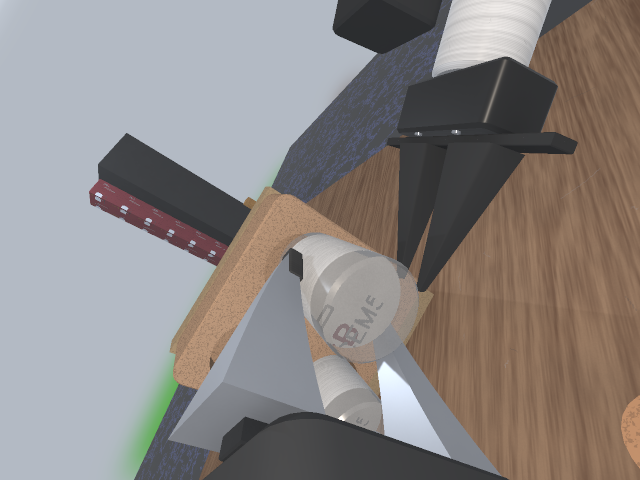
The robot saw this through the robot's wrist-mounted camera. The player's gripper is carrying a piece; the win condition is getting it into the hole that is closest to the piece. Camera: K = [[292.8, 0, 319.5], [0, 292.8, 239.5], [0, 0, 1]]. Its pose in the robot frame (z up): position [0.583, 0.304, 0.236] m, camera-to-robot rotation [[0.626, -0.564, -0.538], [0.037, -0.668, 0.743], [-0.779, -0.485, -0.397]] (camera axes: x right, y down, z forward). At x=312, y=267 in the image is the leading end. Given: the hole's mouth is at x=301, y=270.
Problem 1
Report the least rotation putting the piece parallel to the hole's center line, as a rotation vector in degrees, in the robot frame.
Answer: [0, 0, 0]
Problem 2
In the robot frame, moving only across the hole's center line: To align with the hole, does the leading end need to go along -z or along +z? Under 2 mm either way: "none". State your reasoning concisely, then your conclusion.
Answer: Move right ≈ -3.9 mm, along [0.42, 0.35, -0.84]
Move down in the image ≈ 4.6 mm, along [-0.65, -0.53, -0.54]
z: -3.9 × -0.84 + 4.6 × -0.54 = 0.8 mm
So: none
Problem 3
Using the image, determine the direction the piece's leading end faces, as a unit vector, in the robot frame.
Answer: [-0.63, 0.77, 0.00]
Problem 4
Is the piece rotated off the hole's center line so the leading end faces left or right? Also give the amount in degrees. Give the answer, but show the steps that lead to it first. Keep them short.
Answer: Leading end at x=312, y=267
50 mm back along its center line: x=347, y=292
If it were straight, that would be at x=347, y=291
The difference has a component of 0.1 px left
At about 1.81 px/mm, that's 0.1 / 1.81 = 0.1 mm
Its back end leans asin(0.1 / 50) = 0° that way
So: 0°
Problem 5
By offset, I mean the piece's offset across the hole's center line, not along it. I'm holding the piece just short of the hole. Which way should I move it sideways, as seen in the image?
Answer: Left.
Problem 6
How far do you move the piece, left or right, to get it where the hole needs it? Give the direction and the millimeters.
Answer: 3.9 mm left
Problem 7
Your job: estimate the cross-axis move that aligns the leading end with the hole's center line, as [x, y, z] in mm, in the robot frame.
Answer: [-4.6, -3.8, 0.7]
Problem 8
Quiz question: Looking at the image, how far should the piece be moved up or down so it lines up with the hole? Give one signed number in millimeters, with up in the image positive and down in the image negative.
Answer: -4.6 mm
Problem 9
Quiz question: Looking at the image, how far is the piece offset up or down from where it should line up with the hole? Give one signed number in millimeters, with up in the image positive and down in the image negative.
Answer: +4.6 mm
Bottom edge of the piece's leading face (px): x=312, y=298
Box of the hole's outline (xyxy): [264, 233, 336, 307]
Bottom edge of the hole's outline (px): x=302, y=306
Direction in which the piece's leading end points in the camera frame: [-0.37, -0.16, 0.92]
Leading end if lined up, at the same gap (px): x=306, y=274
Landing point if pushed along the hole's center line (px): x=307, y=263
